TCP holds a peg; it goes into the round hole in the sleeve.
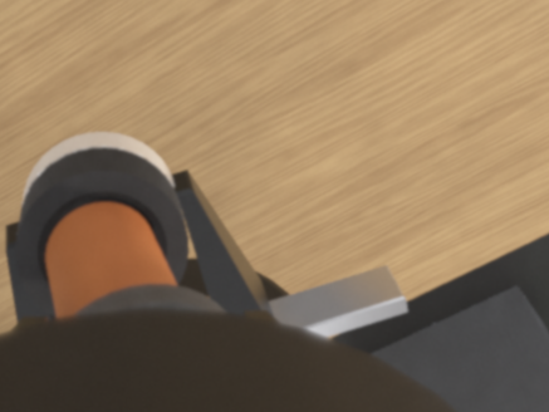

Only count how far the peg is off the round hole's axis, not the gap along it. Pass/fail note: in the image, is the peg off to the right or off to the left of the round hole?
Off to the left
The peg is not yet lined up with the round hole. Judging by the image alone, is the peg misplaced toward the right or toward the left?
Toward the left
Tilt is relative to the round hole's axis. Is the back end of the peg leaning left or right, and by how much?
Right, 8°
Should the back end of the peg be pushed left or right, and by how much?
Left, 8°
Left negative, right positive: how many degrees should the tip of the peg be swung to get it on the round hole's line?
8°
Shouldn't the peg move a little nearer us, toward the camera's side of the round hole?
No
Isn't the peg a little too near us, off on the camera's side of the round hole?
Yes
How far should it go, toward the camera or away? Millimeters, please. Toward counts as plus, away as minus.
-2.2 mm
